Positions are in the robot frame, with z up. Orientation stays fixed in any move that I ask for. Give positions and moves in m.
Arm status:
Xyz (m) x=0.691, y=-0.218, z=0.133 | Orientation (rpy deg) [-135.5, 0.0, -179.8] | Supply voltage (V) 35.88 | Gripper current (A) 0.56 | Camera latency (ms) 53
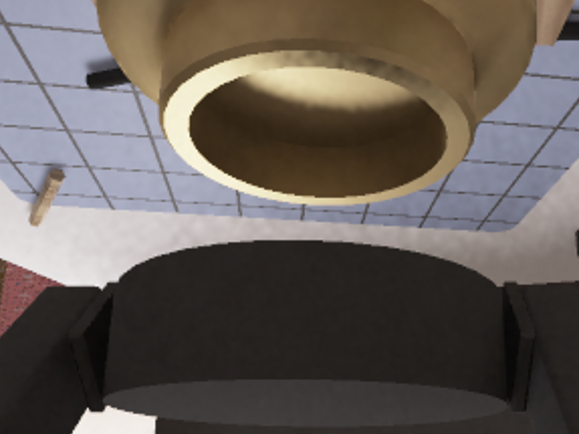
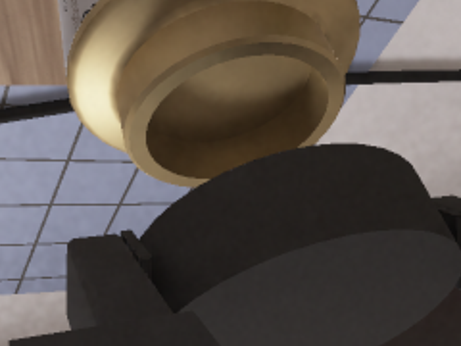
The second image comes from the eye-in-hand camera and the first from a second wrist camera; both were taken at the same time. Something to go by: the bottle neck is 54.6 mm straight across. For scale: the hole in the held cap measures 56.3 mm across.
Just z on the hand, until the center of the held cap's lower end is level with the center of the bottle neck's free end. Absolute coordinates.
x=0.691, y=-0.218, z=0.104
